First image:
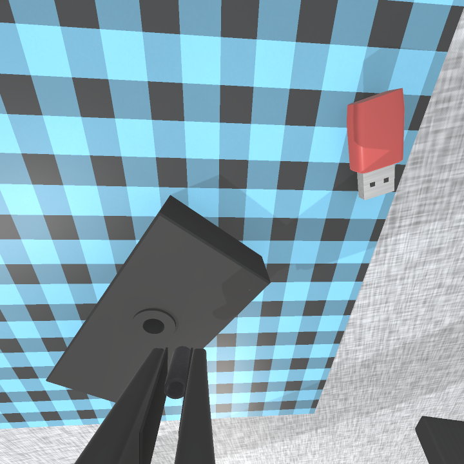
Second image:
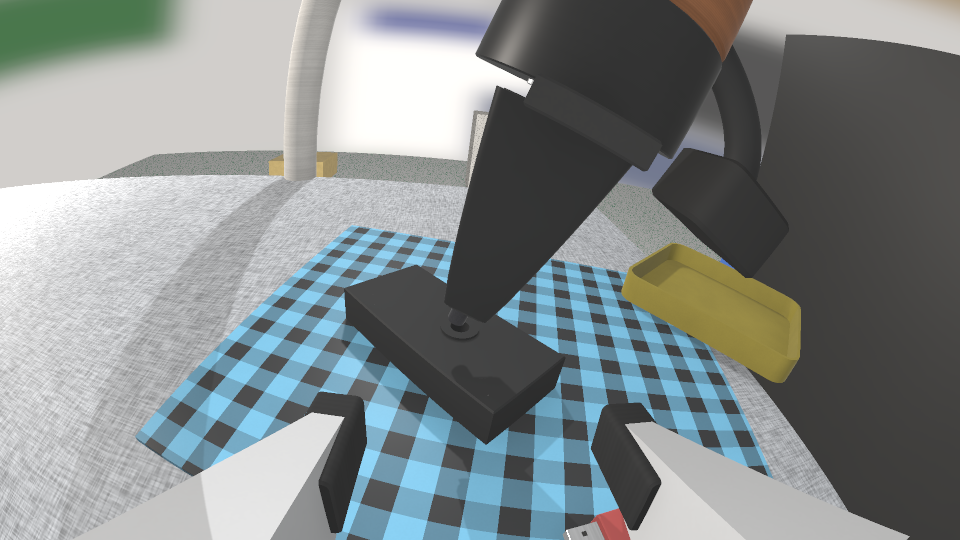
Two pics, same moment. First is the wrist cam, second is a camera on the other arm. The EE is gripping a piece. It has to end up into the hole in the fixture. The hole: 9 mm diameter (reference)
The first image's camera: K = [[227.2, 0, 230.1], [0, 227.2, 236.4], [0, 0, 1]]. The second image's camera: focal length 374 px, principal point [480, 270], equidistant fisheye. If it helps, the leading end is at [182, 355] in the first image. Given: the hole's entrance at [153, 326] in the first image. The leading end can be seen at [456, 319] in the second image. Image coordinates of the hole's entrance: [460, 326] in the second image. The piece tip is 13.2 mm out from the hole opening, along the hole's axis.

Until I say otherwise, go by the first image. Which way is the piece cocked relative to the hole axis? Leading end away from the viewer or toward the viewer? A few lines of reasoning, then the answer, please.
If it were straight, the piece would be seen about 54° from end-on
It's seen about 37° from end-on
Its back end leans 54 - 37 = 17° toward the viewer, so its leading end points away from the viewer
Final answer: Away
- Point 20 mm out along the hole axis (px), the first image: [139, 373]
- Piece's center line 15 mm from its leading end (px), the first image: [176, 387]
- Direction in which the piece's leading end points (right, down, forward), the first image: [-0.08, -0.17, 0.98]
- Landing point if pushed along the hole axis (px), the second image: [453, 343]
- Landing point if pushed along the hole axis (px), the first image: [186, 326]
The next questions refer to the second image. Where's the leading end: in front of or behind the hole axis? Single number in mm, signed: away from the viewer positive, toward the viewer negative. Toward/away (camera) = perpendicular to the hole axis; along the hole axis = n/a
-13.5
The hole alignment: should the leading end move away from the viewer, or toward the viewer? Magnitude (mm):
Away, 13.5 mm
